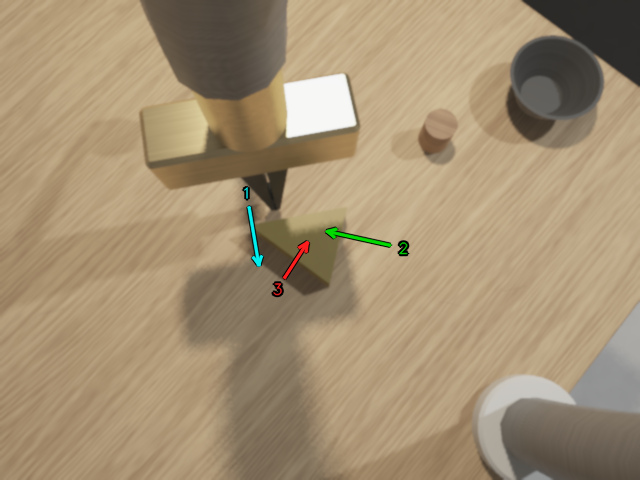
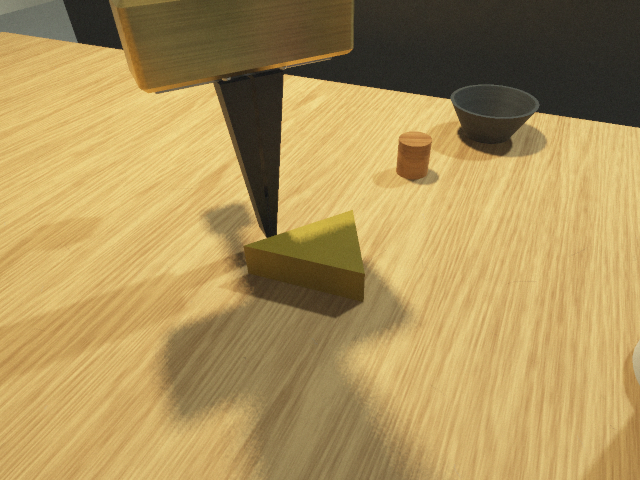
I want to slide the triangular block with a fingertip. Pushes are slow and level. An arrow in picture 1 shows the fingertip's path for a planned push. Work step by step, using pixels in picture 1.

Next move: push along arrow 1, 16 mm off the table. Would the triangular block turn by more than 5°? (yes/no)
Center of mass: (308, 241)
Path: (249, 207) to (258, 264)
Looking along the push, its line passes 48 mm right of the center of mass.
Pushing on the right turns it counterclockwise.
Answer: yes
